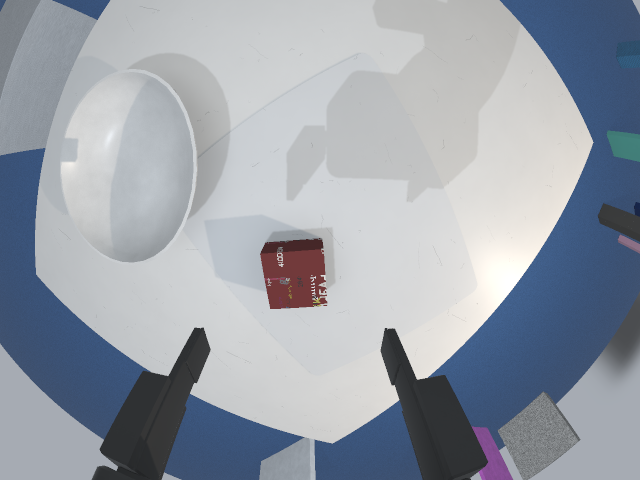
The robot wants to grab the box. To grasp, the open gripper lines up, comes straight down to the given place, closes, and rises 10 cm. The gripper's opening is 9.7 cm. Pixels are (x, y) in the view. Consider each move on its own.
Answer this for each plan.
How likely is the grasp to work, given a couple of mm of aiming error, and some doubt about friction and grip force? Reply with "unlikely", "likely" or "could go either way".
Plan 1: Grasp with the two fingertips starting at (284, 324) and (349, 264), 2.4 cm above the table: unlikely
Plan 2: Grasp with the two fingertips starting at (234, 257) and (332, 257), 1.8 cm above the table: likely
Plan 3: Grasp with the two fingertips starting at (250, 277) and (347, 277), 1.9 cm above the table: likely
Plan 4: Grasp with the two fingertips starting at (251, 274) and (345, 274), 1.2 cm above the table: likely
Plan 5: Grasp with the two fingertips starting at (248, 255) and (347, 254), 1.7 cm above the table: likely
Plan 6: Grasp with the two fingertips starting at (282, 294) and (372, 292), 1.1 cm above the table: unlikely
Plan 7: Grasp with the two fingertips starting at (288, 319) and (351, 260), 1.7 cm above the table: unlikely
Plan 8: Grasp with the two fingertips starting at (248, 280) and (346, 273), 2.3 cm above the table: likely
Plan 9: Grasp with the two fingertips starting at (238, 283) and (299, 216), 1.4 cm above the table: unlikely
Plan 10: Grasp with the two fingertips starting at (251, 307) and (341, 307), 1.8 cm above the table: unlikely
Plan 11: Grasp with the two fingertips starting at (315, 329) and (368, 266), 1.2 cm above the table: unlikely
